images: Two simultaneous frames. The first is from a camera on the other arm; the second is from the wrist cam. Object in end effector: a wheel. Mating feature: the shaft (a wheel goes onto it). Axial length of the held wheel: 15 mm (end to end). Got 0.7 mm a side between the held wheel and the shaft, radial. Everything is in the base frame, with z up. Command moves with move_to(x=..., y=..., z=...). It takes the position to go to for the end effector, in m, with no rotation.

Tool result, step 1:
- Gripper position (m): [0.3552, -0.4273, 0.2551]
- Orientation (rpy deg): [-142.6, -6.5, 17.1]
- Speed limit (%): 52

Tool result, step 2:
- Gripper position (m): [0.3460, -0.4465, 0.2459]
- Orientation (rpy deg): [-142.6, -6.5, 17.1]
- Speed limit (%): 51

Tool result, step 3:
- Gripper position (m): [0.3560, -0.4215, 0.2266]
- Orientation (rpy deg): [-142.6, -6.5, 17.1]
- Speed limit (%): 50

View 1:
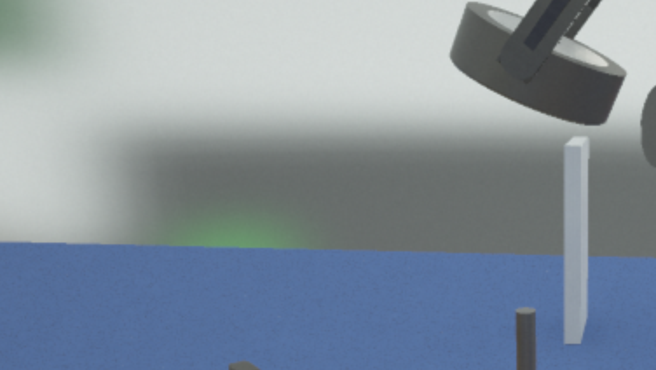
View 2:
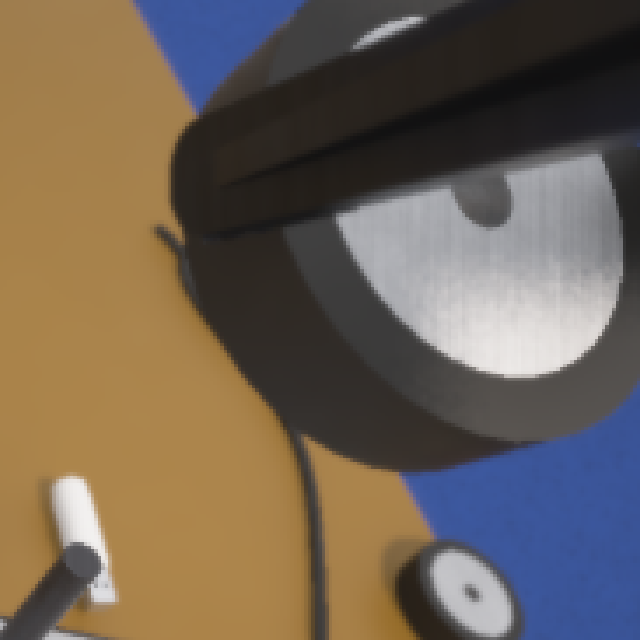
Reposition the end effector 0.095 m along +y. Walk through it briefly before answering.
Now at [0.3560, -0.4215, 0.2266]
Move by [0.0000, 0.0950, 0.0000]
x: 0.3560 + 0.0000 = 0.3560
y: -0.4215 + 0.0950 = -0.3265
z: 0.2266 + 0.0000 = 0.2266
=> move_to(x=0.3560, y=-0.3265, z=0.2266)
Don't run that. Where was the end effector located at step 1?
[0.3552, -0.4273, 0.2551]
